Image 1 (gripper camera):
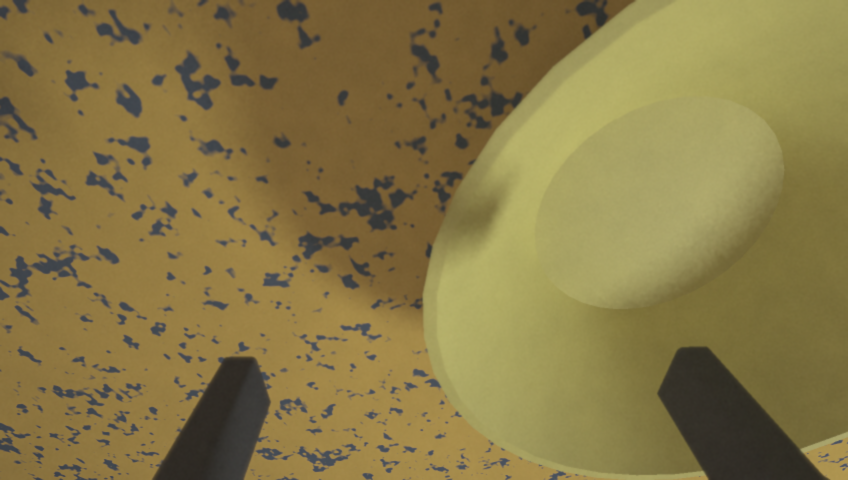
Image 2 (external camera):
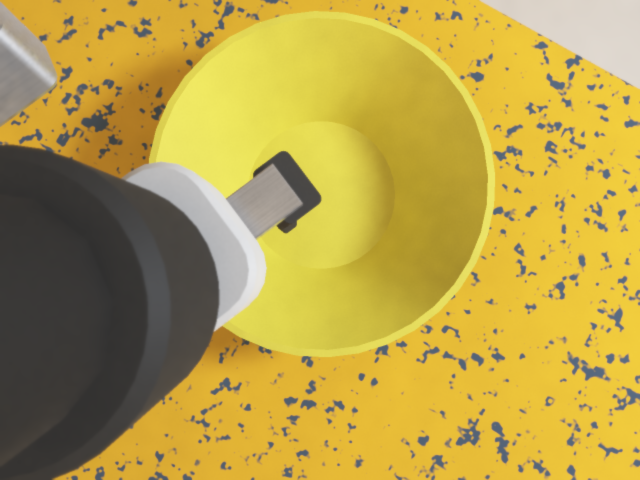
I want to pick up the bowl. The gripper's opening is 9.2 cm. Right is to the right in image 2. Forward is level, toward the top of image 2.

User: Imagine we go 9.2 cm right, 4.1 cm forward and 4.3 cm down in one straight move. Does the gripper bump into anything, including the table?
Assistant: Yes
